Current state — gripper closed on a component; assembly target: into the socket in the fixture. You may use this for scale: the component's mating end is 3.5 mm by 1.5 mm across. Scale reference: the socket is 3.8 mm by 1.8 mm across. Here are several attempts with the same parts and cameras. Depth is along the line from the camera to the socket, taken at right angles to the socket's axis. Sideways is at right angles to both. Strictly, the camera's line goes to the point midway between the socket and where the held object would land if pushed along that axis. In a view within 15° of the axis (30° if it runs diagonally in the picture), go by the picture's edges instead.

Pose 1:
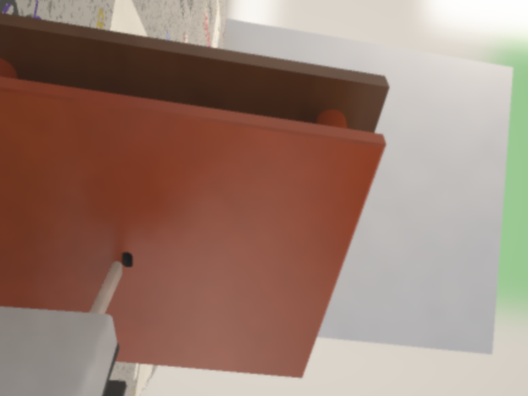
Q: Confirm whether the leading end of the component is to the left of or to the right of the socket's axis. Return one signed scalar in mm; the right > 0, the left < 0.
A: -1
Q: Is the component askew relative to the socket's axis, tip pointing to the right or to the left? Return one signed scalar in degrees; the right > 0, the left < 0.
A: 2.6
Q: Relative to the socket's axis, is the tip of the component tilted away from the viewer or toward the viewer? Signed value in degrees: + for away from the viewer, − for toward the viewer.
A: 1.4
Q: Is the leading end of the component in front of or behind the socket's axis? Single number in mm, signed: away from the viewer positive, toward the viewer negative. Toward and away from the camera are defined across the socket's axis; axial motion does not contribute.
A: 3
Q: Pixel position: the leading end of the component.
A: (117, 268)
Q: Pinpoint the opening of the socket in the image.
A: (127, 259)
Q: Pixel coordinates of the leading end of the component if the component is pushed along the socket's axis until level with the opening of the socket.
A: (118, 267)
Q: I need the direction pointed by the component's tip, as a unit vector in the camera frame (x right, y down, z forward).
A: [0.03, -0.58, 0.82]

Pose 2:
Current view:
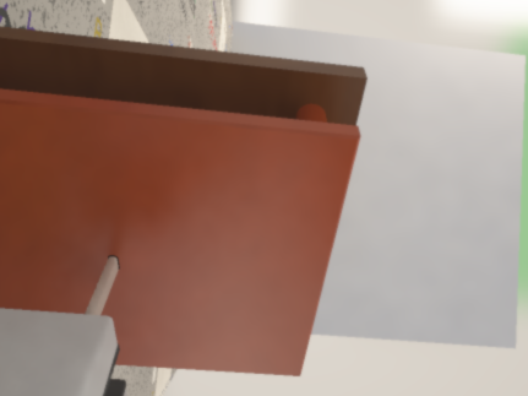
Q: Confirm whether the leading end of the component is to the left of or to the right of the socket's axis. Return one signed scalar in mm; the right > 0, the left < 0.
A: 0
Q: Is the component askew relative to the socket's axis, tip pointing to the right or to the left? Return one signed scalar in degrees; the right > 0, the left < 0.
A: 0.0
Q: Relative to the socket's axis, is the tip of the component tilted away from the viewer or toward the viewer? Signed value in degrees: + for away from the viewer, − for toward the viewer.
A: 0.0
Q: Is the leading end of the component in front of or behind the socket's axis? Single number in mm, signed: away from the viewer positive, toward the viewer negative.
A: 0
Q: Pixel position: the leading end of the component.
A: (113, 263)
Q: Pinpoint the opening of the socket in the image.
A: (113, 262)
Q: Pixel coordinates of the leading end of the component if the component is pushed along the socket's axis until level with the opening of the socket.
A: (113, 262)
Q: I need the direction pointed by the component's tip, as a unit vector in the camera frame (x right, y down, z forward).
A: [0.00, -0.61, 0.79]

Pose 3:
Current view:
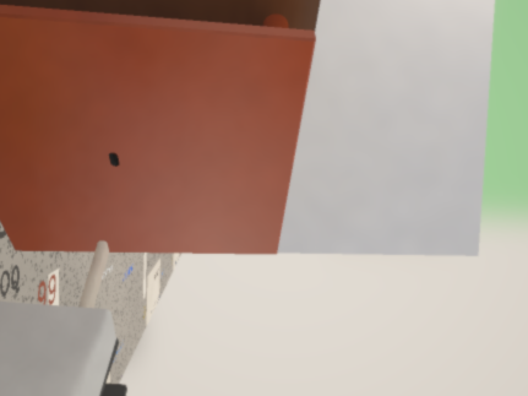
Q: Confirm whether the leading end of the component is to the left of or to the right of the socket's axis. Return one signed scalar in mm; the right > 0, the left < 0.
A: 2
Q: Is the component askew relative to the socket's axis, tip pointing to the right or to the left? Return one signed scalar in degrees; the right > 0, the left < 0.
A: 1.4
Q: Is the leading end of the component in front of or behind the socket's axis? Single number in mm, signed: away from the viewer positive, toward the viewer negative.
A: -3
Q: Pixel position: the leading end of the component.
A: (103, 246)
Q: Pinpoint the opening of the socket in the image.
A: (114, 159)
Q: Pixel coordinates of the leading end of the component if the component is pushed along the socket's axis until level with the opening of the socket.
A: (127, 152)
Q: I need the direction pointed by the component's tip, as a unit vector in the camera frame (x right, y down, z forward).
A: [-0.04, -0.73, 0.69]

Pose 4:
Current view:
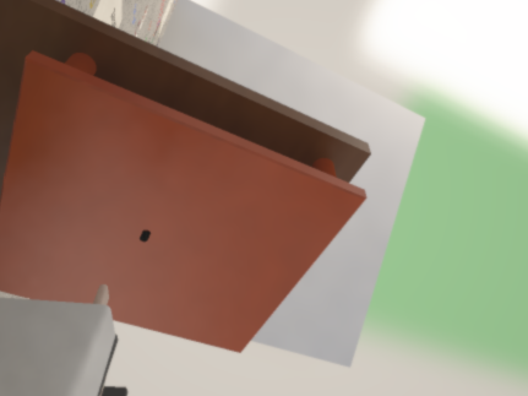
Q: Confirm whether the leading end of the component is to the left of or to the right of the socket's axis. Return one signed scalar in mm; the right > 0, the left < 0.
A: -4
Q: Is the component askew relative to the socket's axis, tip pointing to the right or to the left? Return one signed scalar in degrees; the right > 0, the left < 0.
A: -0.6
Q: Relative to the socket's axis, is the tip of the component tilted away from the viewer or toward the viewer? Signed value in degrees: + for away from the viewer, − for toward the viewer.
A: 16.1
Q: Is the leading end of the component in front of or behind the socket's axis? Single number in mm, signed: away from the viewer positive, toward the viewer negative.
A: -1
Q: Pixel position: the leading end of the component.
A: (104, 292)
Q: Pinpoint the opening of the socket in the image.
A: (145, 235)
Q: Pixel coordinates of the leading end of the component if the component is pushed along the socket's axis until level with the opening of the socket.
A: (127, 227)
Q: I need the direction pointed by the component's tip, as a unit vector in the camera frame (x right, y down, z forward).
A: [-0.15, -0.40, 0.90]

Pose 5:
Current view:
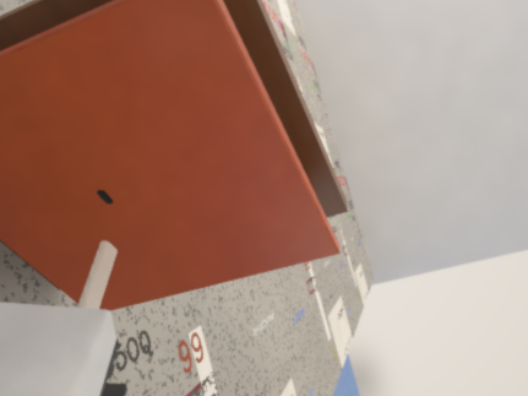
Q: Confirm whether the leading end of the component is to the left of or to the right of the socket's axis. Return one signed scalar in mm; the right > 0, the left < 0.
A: 4
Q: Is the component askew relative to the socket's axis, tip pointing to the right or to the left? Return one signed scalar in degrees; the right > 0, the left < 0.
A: -2.2
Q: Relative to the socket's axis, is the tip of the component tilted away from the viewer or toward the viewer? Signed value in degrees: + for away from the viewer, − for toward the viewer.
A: -4.7
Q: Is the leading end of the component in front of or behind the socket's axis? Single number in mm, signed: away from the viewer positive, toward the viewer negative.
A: -4
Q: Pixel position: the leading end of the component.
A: (109, 246)
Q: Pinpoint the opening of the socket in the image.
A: (105, 197)
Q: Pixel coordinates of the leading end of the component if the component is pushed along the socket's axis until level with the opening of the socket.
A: (131, 190)
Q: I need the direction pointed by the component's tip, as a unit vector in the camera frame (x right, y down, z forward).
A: [0.01, -0.73, 0.69]

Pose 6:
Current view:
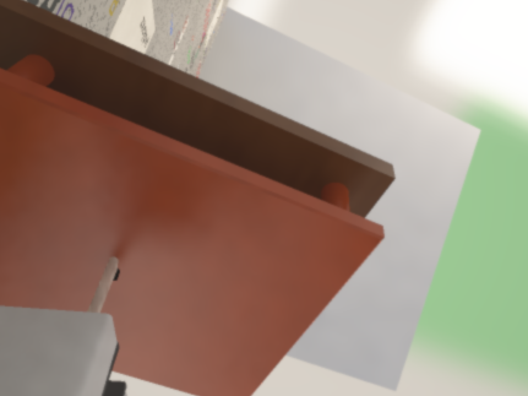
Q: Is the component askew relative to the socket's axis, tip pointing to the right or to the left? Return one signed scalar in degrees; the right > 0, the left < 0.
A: -3.6
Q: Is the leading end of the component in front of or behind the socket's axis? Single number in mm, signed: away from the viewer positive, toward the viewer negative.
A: -3
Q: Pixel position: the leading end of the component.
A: (113, 263)
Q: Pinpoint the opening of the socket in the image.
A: (113, 274)
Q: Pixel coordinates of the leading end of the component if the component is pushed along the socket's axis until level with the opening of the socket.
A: (114, 262)
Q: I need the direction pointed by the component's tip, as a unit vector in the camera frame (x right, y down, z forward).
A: [0.00, -0.61, 0.79]

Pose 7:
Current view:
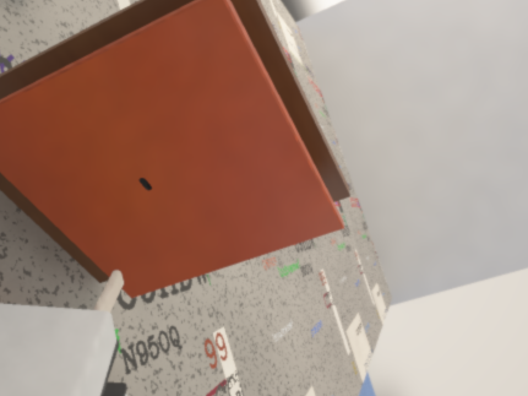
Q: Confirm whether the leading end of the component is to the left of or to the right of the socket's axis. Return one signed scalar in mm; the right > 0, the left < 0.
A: 2
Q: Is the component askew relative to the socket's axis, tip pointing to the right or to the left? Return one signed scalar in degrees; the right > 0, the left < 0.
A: 3.9
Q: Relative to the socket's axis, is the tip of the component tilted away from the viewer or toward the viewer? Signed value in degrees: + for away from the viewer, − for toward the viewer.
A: 6.0
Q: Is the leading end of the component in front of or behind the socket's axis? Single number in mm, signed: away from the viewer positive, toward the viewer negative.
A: -3
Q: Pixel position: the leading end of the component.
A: (118, 277)
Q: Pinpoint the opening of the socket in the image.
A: (145, 184)
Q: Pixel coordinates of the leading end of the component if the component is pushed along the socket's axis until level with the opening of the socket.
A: (156, 176)
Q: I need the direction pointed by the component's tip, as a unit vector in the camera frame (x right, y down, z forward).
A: [0.01, -0.51, 0.86]
